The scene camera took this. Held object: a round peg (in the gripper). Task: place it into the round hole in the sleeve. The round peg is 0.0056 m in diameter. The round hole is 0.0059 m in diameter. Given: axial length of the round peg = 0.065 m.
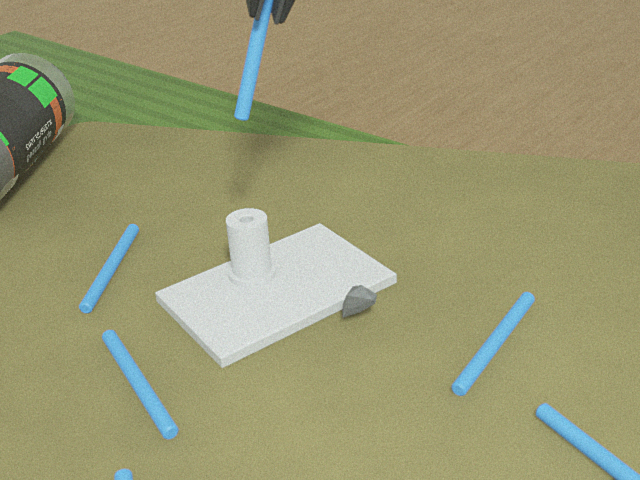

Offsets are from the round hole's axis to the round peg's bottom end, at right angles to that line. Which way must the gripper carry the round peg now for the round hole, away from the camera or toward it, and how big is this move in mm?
Toward the camera, 3.1 mm.
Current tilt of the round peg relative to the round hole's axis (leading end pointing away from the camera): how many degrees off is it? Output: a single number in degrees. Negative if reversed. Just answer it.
-8
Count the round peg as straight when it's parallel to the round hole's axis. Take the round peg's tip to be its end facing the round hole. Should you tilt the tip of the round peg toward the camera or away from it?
away
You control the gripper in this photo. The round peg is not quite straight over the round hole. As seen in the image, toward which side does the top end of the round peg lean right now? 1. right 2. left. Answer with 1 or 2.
1
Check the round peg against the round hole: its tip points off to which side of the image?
Left
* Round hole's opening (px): [246, 218]
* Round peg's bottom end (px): [241, 118]
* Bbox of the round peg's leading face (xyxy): [235, 116, 246, 120]
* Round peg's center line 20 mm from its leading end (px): [251, 68]
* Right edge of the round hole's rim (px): [253, 217]
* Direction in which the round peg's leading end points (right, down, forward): [-0.23, 0.90, 0.37]
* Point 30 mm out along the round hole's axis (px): [239, 153]
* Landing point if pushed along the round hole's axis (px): [251, 214]
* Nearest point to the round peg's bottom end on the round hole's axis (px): [235, 122]
